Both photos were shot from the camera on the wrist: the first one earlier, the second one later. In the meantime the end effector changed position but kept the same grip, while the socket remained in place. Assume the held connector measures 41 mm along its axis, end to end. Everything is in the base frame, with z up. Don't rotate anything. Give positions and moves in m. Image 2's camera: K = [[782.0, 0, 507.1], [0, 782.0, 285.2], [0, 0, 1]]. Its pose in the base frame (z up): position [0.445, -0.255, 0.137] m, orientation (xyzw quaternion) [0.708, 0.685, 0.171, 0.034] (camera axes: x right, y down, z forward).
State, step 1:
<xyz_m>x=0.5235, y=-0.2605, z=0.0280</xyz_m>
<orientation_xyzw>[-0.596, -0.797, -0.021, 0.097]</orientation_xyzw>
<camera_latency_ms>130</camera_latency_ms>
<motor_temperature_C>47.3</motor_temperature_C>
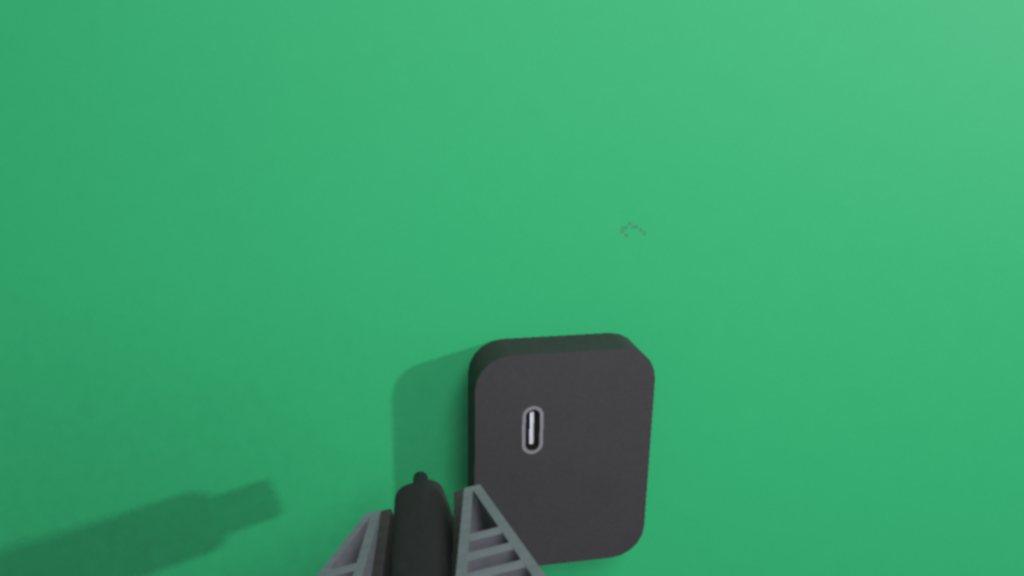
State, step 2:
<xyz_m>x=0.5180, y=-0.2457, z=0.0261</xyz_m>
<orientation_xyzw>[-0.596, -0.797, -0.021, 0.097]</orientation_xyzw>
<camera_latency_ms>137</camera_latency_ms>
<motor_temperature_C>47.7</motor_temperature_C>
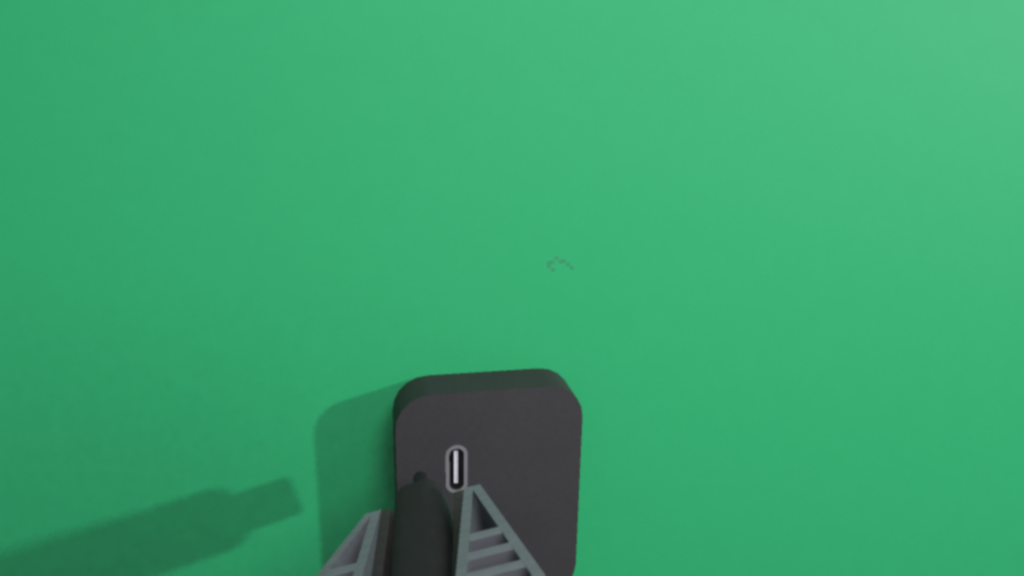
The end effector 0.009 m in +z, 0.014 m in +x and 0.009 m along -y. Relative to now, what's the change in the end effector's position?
x=0.0140, y=-0.0090, z=0.0090

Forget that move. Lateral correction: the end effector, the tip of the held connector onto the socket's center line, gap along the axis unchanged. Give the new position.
x=0.5176, y=-0.2394, z=0.0261
